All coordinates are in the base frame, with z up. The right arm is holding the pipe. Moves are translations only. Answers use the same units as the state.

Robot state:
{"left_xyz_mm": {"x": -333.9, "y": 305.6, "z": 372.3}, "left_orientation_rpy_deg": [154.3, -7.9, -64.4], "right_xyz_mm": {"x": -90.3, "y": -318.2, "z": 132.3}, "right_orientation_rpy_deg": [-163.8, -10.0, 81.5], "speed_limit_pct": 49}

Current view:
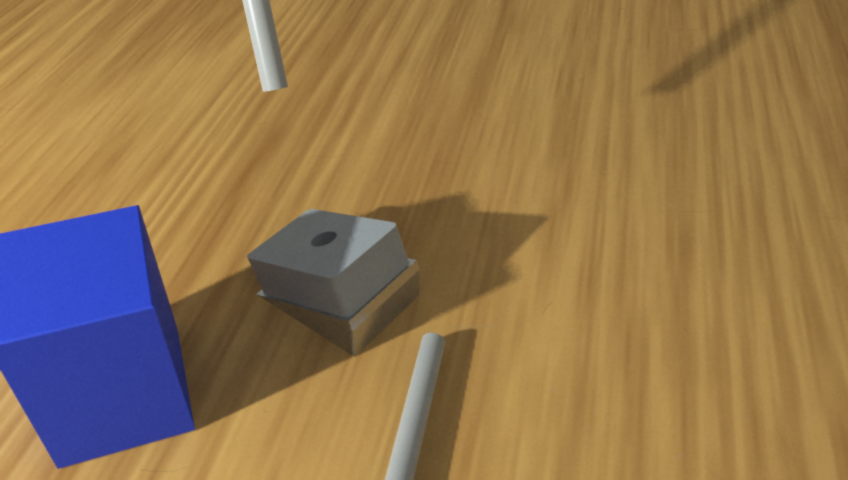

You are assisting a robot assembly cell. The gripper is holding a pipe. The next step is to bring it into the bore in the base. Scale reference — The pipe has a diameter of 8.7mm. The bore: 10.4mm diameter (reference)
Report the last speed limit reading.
49%
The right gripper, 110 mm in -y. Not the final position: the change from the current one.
{"x": 0.0, "y": -110.0, "z": 0.0}
